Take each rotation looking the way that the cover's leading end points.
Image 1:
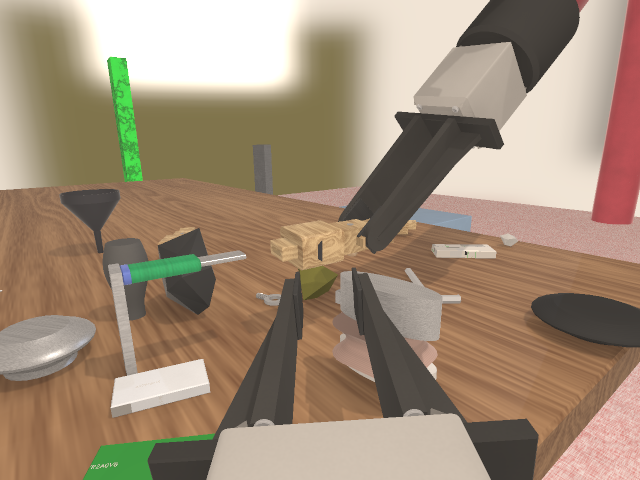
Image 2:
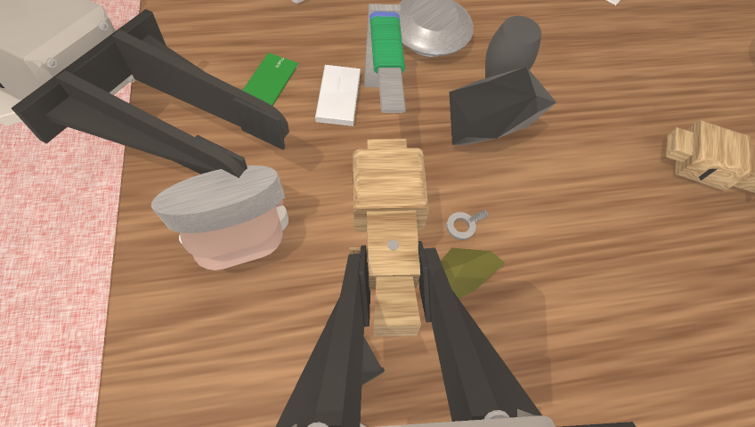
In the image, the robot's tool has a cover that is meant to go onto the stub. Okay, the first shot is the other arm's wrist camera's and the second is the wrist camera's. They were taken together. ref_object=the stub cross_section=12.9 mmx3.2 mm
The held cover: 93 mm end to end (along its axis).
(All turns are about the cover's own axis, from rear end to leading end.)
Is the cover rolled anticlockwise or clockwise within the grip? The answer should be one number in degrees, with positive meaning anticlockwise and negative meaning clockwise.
-4
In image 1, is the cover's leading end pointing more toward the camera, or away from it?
Toward
